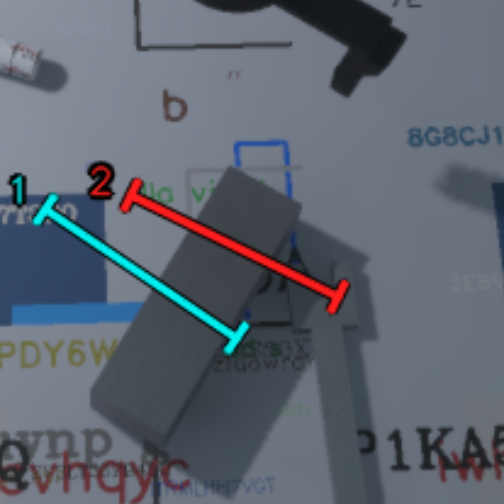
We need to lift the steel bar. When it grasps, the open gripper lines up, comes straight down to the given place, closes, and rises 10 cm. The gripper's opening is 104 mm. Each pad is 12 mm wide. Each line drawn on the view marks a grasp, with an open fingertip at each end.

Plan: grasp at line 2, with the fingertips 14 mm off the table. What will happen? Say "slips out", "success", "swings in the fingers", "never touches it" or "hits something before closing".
swings in the fingers
